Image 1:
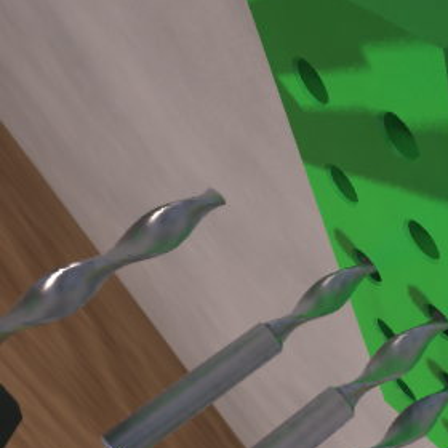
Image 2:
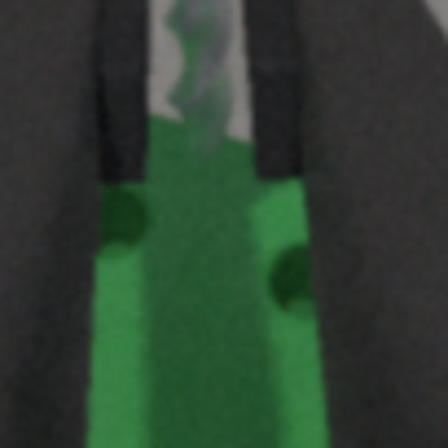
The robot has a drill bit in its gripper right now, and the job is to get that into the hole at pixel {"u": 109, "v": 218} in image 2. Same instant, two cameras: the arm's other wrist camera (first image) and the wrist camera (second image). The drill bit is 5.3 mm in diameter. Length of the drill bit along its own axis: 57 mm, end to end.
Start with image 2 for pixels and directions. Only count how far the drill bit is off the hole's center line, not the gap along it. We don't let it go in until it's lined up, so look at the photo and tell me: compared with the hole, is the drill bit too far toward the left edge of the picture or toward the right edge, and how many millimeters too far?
Toward the right edge, 8 mm
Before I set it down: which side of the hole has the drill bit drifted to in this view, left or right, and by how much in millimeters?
Right, 8 millimeters
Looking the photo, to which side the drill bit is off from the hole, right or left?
Right
